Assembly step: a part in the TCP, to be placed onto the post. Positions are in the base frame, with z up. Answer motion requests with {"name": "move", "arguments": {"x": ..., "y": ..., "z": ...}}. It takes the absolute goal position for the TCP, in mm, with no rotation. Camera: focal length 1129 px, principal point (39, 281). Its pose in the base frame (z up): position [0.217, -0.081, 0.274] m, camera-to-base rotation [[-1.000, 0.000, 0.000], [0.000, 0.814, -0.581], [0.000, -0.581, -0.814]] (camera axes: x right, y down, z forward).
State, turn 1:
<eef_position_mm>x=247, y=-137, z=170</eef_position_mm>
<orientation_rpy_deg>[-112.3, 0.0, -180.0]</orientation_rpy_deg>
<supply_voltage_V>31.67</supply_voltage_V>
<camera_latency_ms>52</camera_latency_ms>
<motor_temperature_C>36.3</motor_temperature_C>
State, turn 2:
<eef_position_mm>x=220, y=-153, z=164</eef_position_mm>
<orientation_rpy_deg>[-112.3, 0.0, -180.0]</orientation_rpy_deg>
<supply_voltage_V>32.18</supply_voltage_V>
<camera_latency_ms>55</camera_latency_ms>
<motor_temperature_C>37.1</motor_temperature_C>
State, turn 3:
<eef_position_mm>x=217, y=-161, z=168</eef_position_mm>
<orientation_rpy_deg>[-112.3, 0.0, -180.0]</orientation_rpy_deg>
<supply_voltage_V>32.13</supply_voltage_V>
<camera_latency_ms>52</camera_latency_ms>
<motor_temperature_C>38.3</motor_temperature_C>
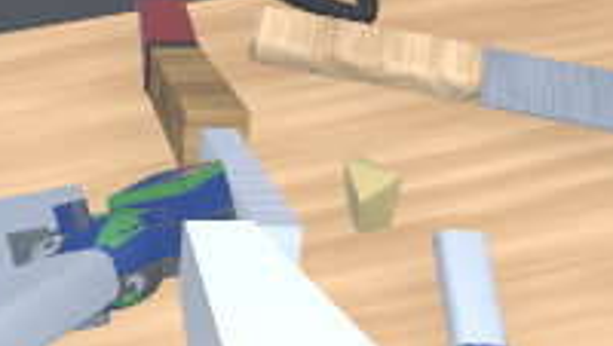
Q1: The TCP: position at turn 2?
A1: x=220, y=-153, z=164
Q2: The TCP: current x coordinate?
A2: 217 mm
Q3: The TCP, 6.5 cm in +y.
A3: {"name": "move", "arguments": {"x": 217, "y": -96, "z": 168}}
